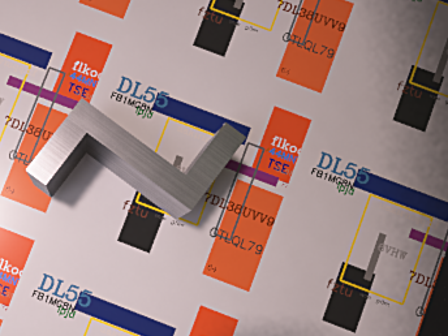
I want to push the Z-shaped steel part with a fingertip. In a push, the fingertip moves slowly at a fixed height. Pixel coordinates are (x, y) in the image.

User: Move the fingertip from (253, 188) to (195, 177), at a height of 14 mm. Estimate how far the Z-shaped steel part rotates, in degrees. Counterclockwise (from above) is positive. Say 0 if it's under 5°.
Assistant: 0
